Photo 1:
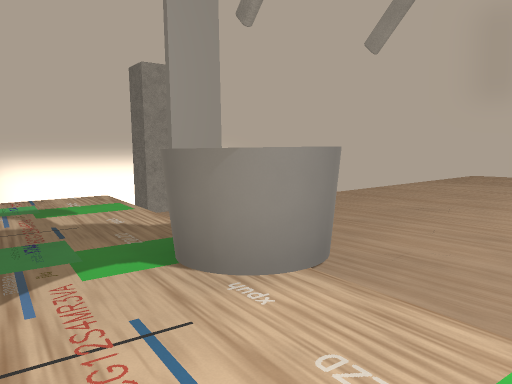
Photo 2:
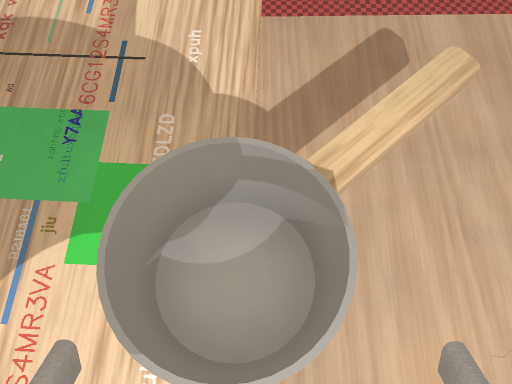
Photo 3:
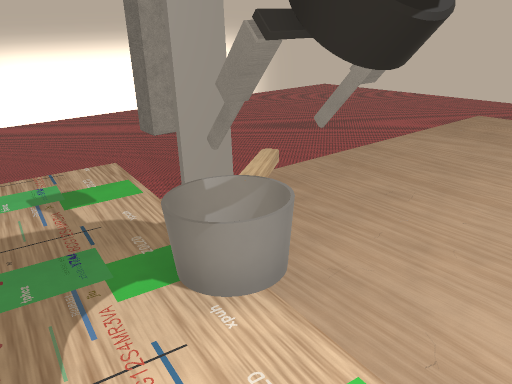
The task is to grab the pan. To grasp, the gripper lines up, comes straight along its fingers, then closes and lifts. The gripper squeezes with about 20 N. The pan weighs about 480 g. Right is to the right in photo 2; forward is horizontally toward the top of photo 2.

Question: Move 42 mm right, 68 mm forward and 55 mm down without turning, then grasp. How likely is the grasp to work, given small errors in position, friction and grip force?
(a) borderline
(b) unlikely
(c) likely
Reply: b
